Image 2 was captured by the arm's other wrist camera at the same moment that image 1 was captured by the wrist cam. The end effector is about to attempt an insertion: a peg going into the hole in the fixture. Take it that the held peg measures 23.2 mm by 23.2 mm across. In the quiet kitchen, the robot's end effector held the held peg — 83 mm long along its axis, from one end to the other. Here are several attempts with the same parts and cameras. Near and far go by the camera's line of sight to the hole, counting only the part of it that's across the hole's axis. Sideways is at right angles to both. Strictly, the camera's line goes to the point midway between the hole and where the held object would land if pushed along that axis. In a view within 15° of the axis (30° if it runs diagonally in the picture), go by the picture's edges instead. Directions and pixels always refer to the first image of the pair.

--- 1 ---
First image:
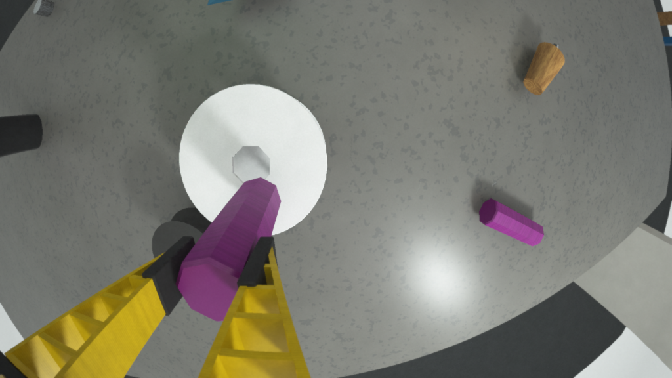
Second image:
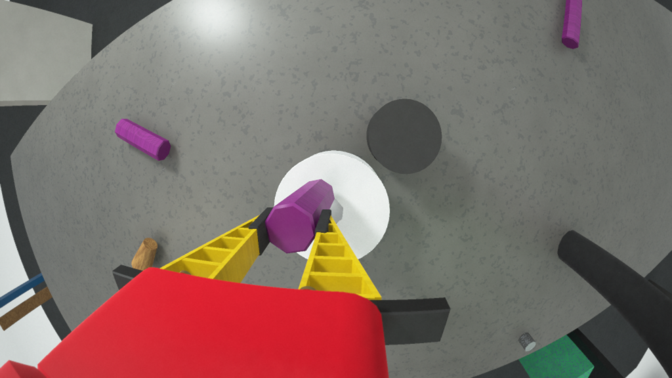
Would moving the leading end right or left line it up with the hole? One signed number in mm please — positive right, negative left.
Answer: -6.9
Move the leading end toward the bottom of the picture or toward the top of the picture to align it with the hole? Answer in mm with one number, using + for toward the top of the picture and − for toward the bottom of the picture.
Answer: 16.6
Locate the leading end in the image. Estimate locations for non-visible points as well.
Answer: [259, 197]

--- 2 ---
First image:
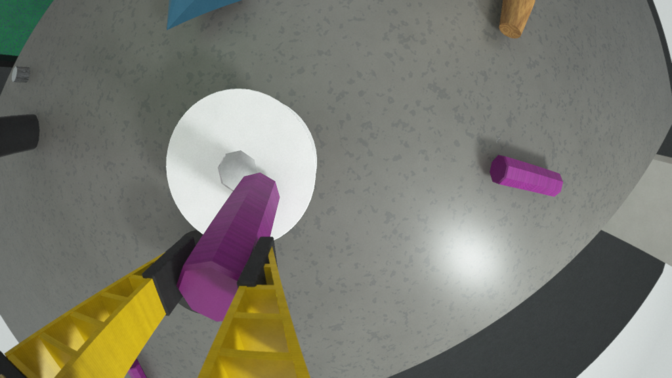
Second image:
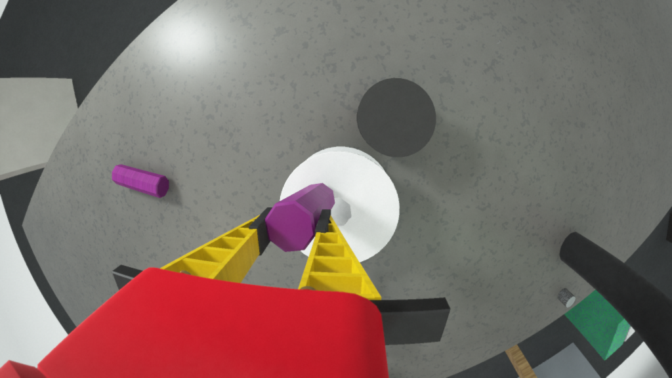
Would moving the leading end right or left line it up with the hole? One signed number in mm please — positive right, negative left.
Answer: -12.9
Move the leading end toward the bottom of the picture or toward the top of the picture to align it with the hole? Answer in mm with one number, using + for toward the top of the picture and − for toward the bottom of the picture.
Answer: 11.6
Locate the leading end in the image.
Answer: [258, 192]

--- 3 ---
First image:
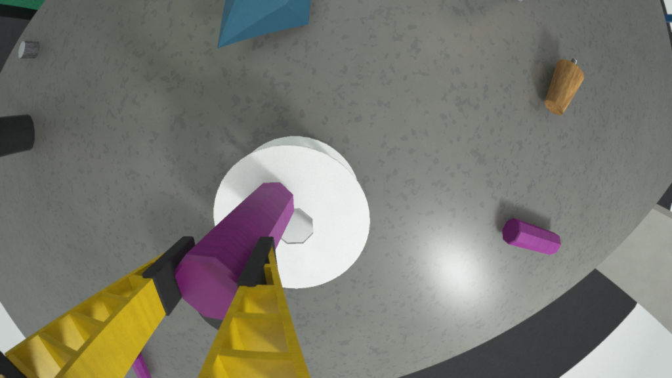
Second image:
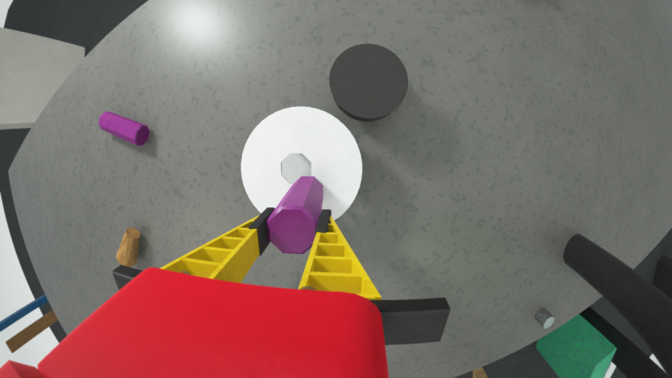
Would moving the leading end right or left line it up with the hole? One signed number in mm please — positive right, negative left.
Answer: 14.9
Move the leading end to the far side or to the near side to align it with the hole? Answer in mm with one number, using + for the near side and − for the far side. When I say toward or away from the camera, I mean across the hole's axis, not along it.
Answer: -11.9
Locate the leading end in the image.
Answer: [273, 202]

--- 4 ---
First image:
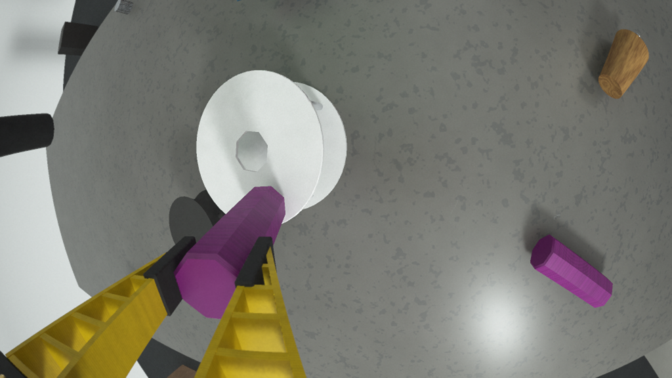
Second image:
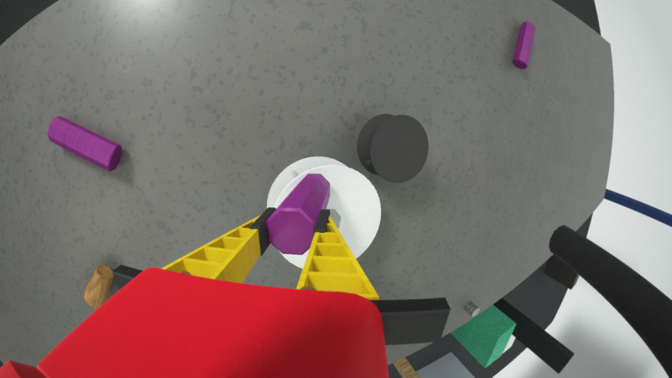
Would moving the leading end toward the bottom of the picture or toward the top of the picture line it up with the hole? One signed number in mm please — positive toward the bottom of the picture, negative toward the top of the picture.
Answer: -32.5
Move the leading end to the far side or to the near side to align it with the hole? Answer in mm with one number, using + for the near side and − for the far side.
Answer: -3.8
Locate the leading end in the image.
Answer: [265, 205]
